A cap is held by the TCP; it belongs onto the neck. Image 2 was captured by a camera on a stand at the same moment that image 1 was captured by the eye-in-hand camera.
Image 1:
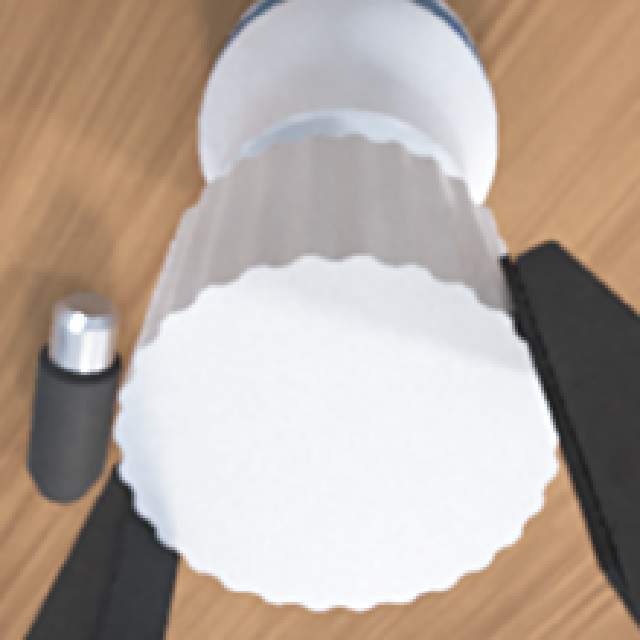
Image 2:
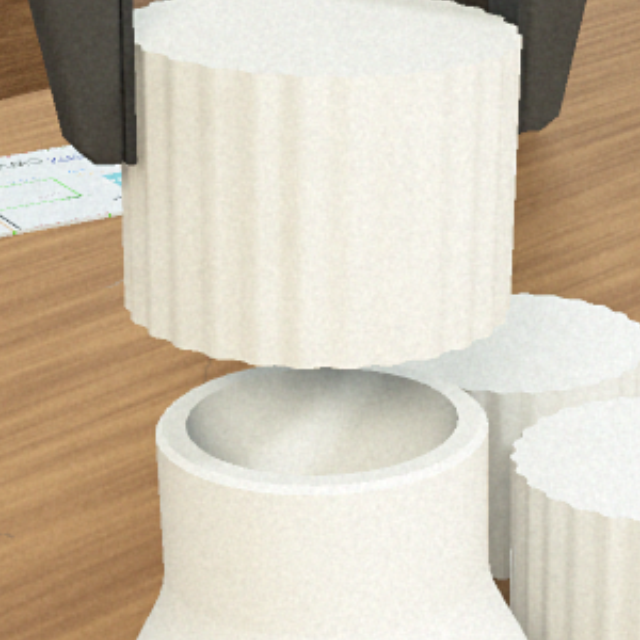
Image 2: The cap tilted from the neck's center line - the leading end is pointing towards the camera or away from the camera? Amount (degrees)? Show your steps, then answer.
If it were straight, the cap would be seen about 70° from end-on
It's seen about 70° from end-on
Its tail end leans 70 - 70 = 0°
Answer: 0°
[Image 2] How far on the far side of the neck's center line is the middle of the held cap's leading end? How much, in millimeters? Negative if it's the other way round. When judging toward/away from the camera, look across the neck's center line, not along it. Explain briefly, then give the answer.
Image 2: leading end at [319, 299], neck at [322, 418]
Image 1: leading end at [337, 295], neck at [341, 242]
Let g be the gap along the axis, d the offset away from image 2's camera, and s the offset to the right in image 2
s ≈ 0.0 mm
In image 2 it looks 13.3 mm out along the axis: 0.92 g + 0.39 d = 13.3
In image 1 it looks 6.6 mm out along the axis: 0.46 g - 0.86 d - 0.23 s = 6.6
Solving: g = 14.4 mm, d = 0.0 mm
Answer: 0.0
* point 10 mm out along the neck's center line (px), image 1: [338, 277]
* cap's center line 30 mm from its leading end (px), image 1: [338, 448]
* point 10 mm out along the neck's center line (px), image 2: [320, 337]
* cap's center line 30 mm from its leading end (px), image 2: [321, 34]
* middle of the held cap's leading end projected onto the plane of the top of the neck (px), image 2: [322, 418]
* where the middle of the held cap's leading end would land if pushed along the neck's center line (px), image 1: [341, 242]
